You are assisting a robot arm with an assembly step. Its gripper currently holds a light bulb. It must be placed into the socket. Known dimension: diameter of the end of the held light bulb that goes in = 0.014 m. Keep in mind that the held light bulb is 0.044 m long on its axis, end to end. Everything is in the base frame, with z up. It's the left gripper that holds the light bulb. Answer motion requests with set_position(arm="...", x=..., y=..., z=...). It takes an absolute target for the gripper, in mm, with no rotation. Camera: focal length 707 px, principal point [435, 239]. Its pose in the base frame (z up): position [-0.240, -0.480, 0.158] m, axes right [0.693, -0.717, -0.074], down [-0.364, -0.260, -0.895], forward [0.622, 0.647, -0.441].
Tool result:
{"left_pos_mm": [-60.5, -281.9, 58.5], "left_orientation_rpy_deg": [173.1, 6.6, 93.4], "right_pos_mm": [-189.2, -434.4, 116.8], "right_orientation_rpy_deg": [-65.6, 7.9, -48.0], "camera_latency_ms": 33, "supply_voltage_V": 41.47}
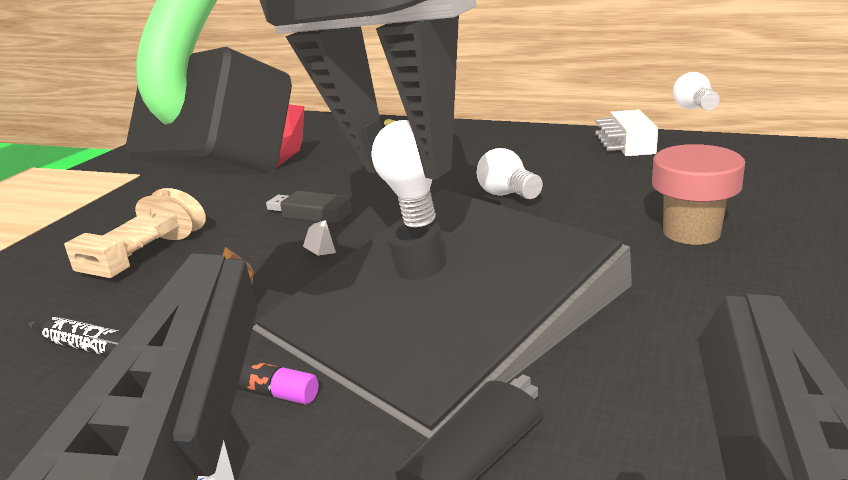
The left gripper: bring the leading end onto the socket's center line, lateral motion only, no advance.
set_position(arm="left", x=-65.4, y=-281.6, z=57.7)
